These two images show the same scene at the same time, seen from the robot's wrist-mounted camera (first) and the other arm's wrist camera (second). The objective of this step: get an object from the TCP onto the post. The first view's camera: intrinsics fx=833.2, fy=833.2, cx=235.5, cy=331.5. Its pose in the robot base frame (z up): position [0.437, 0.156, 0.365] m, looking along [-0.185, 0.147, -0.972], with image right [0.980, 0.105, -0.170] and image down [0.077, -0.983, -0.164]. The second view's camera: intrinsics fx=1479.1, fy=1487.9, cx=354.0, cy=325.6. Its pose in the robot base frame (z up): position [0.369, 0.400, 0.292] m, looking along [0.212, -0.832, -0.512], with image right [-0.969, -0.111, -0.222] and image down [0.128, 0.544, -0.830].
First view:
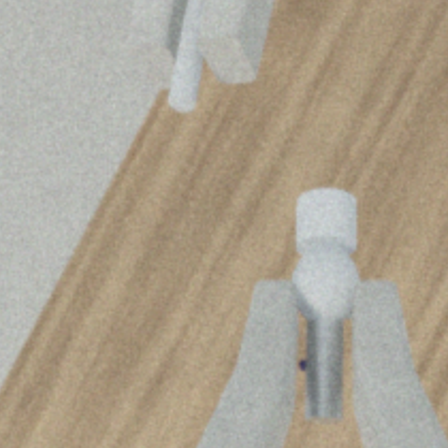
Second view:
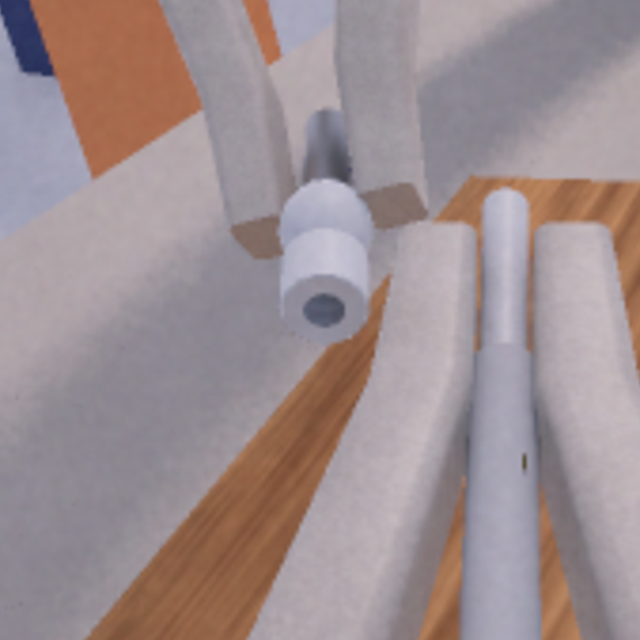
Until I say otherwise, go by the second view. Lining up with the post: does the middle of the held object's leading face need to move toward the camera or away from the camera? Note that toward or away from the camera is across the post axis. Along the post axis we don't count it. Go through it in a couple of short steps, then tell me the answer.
The second view: leading end at x=324, y=310, post at x=505, y=207
The first view: leading end at x=326, y=201, post at x=181, y=104
Let g be the gap along the axis, d the offset away from the second view's camera, and s the offset to the right in the second view
s ≈ -23.8 mm
In the second view it looks -15.4 mm out along the axis: 0.61 g - 0.79 d - 0.08 s = -15.4
In the first view it looks 14.2 mm out along the axis: 0.85 g + 0.44 d + 0.3 s = 14.2
Solving: g = 9.8 mm, d = 29.5 mm
Answer: toward

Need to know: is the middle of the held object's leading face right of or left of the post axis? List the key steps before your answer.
Leading end at x=324, y=310, post at x=505, y=207
Gap along the axis ≈ 9.8 mm
Pushed straight on, it lands at x=317, y=356
Its miss has a component of 174.0 px left
Scale that way ≈ 7.3 px/mm
Offset = 174.0 / 7.3 = 23.8 mm
Answer: left

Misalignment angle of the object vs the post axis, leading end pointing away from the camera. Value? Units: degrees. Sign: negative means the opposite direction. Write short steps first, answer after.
Leading end at x=324, y=310
50 mm back along its center line: x=328, y=130
If it were straight, that would be at x=352, y=118
The difference has a component of 13.8 px away from the camera
At about 4.77 px/mm, that's 13.8 / 4.77 = 2.9 mm
Its tail end leans asin(2.9 / 50) = 3° that way, so its leading end points toward the camera
Answer: -3

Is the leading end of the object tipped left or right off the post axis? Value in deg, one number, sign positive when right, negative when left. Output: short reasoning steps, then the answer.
Leading end at x=324, y=310
50 mm back along its center line: x=328, y=130
If it were straight, that would be at x=352, y=118
The difference has a component of 23.6 px left
At about 5.72 px/mm, that's 23.6 / 5.72 = 4.1 mm
Its tail end leans asin(4.1 / 50) = 5° that way, so its leading end points right
Answer: 5
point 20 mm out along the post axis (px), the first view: x=165, y=187
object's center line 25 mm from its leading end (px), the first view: x=325, y=304
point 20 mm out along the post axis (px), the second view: x=506, y=118
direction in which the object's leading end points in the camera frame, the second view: [0.00, 0.63, -0.77]
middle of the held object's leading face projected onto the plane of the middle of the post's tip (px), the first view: x=331, y=163

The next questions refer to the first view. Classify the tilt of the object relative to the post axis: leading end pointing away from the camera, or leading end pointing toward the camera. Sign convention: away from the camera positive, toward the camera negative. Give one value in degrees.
-1

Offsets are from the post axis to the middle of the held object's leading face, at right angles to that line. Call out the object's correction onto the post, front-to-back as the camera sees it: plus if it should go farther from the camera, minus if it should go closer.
-15.0 mm
